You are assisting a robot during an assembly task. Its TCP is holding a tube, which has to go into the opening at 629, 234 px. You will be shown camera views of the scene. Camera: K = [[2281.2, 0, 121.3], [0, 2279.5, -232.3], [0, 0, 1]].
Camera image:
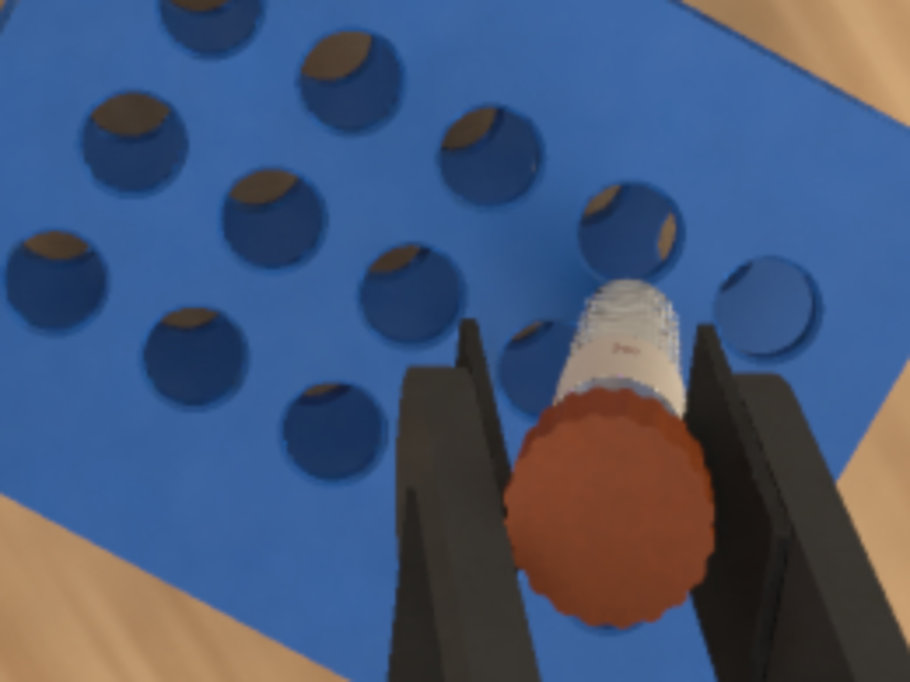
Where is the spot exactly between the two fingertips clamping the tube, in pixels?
(573, 420)
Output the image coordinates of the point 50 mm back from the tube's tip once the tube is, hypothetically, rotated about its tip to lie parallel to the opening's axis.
(799, 560)
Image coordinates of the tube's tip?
(629, 327)
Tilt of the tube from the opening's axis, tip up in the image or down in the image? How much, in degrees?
down, 11°
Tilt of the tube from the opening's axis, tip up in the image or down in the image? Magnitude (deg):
down, 11°
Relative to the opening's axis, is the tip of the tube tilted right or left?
right
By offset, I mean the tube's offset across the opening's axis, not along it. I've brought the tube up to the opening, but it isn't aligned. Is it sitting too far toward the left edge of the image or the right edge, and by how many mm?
The left edge, 0.8 mm
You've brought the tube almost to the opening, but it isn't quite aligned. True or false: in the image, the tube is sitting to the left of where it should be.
True
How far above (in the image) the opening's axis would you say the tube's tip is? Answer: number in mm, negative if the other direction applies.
-7.3
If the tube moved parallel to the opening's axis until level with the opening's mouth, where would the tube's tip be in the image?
(619, 314)
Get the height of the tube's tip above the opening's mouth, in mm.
3.8 mm
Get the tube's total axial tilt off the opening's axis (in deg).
18°
